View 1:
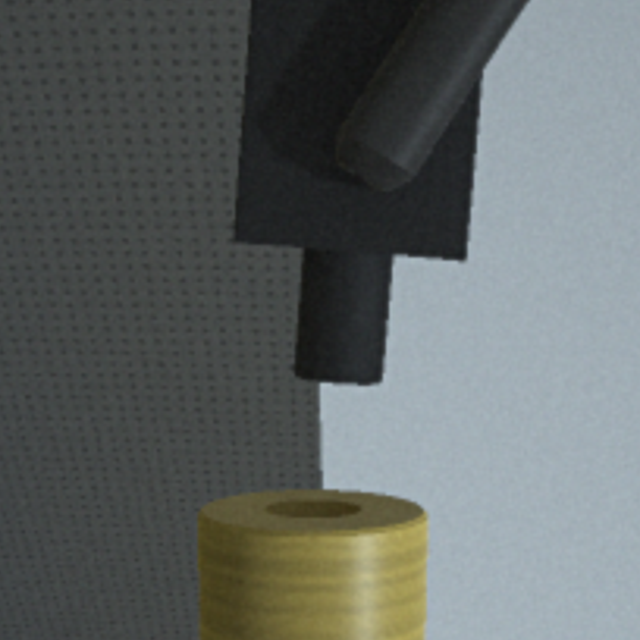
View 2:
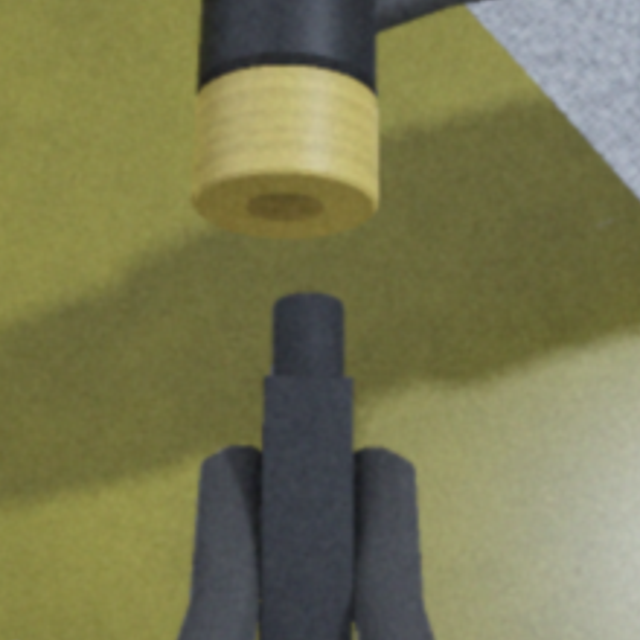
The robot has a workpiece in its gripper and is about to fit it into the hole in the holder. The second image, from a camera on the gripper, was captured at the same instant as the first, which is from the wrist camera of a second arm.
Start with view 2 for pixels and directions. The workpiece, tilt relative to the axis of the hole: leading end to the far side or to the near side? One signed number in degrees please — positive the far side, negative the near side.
+4
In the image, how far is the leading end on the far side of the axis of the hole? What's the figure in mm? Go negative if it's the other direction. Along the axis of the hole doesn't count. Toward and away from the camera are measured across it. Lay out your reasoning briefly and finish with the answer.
View 2: leading end at (308, 305), hole at (284, 207)
View 1: leading end at (337, 379), hole at (312, 508)
Let g be the gap along the axis, d the offset away from view 2's camera, and s the offset to the right in view 2
s ≈ 2.6 mm
In view 2 it looks 9.7 mm out along the axis: 0.93 g + 0.37 d = 9.7
In view 1 it looks 2.0 mm across the axis (right is positive): -1.0 d = 2.0
Solving: g = 11.2 mm, d = -2.0 mm
Answer: -2.0
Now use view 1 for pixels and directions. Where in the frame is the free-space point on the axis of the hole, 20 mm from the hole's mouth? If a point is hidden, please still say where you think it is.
(313, 272)
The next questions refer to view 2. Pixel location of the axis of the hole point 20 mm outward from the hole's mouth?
(281, 393)
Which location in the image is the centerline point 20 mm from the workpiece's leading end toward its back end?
(307, 499)
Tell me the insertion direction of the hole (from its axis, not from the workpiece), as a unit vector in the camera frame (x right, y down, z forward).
[0.01, -0.97, 0.22]
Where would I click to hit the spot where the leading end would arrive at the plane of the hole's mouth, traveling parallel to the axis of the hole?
(309, 200)
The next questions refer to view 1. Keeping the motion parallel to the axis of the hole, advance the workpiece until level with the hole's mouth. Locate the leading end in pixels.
(337, 514)
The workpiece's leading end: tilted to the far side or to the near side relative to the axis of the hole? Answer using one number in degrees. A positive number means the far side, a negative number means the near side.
0
